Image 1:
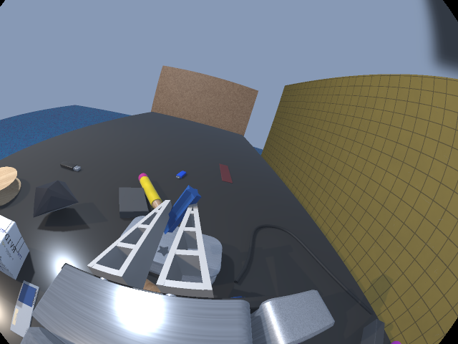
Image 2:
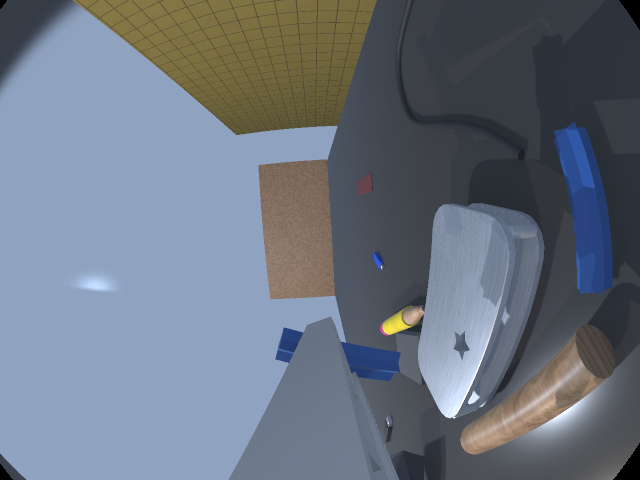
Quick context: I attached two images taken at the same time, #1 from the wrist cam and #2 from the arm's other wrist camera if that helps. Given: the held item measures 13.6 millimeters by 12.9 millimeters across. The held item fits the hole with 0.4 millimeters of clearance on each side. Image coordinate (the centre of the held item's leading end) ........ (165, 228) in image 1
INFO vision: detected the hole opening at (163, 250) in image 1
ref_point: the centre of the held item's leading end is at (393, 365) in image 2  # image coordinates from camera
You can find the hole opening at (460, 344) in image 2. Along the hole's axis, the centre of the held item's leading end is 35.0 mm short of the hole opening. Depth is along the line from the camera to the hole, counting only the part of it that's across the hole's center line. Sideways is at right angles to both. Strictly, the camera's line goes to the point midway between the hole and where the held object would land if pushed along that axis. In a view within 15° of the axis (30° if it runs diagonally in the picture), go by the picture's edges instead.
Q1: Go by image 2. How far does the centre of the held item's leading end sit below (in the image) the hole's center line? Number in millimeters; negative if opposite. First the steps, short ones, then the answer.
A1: Tip at (393, 365), hole at (460, 344)
Gap along the axis ≈ 35.0 mm
Pushed straight in, it lands at (463, 349)
Its miss has a component of 5.2 px toward the bottom of the picture
Scale that way ≈ 2.06 px/mm
Offset = 5.2 / 2.06 = 2.5 mm
Answer: 2.5

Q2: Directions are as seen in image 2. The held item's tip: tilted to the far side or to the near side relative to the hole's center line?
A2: far side

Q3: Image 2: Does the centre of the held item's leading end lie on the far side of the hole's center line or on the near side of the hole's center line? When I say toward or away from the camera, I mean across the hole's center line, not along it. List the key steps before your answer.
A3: Image 2: tip at (393, 365), hole at (460, 344)
Image 1: tip at (165, 228), hole at (163, 250)
Let g be the gap along the axis, d the offset away from image 2's camera, and s the offset downward in image 2
s ≈ 2.5 mm
In image 2 it looks 29.0 mm out along the axis: 0.85 g + 0.52 d - 0.01 s = 29.0
In image 1 it looks -1.2 mm across the axis (right is positive): -0.54 d - 0.84 s = -1.2
Solving: g = 35.2 mm, d = -1.7 mm
Answer: near side

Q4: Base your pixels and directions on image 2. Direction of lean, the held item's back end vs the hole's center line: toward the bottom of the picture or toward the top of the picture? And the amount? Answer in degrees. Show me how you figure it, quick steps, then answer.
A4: Tip at (393, 365)
30 mm back along its center line: (325, 353)
If it were straight, that would be at (321, 373)
The difference has a component of 19.3 px toward the top of the picture
At about 2.42 px/mm, that's 19.3 / 2.42 = 8.0 mm
Its back end leans asin(8.0 / 30) = 15° that way, so its tip points toward the bottom of the picture
Answer: up, 15°

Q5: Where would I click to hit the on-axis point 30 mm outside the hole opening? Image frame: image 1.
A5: (166, 230)

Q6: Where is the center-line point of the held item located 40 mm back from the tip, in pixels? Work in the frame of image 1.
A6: (188, 198)

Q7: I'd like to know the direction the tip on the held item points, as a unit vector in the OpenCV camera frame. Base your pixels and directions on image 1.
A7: [-0.61, 0.74, 0.27]

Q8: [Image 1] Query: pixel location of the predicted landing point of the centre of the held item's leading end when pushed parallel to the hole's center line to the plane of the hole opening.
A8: (162, 252)

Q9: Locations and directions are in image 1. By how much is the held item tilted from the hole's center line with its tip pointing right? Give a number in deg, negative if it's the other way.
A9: -21

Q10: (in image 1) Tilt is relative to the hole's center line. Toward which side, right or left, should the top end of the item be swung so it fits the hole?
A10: left
